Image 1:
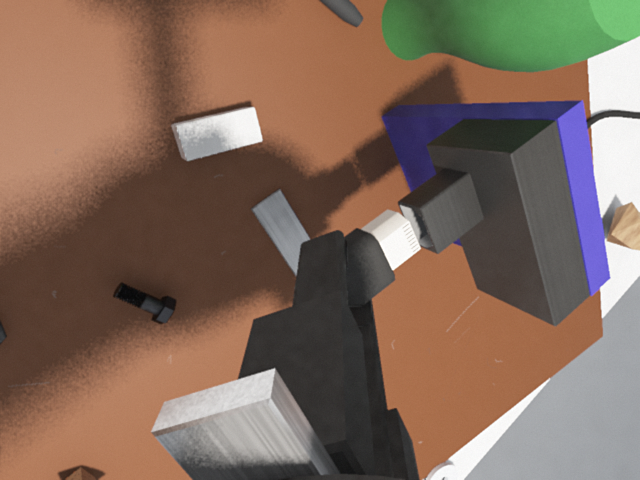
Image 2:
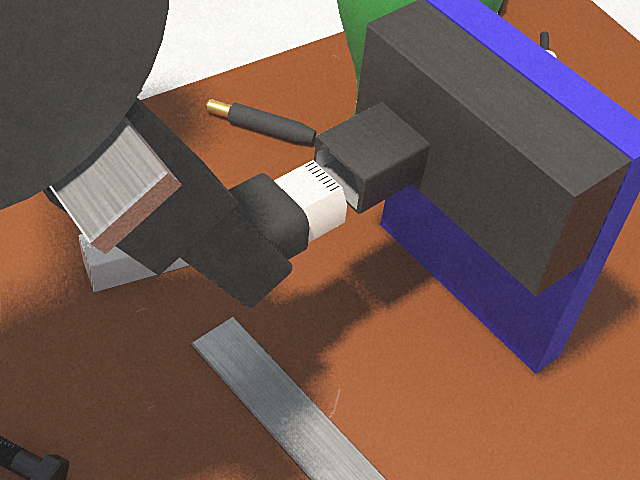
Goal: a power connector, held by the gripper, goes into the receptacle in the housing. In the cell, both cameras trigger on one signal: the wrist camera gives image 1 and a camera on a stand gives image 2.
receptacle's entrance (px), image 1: [417, 228]
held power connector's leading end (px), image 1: [405, 231]
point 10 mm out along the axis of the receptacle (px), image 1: [398, 242]
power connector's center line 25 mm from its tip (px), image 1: [358, 267]
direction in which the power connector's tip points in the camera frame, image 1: [0.79, -0.57, 0.24]
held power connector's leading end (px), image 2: [326, 187]
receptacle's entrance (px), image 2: [337, 175]
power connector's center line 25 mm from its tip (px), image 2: [258, 224]
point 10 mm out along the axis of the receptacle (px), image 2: [310, 190]
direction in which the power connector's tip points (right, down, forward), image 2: [0.78, -0.44, 0.45]
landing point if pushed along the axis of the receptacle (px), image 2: [336, 182]
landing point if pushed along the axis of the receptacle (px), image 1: [412, 226]
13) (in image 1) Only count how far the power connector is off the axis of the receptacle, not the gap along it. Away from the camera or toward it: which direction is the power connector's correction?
Toward the camera.
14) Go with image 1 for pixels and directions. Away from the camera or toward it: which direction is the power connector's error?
Away from the camera.
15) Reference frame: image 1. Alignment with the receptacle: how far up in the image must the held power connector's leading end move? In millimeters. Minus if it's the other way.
-2
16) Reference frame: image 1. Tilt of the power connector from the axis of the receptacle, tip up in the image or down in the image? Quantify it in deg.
0 deg
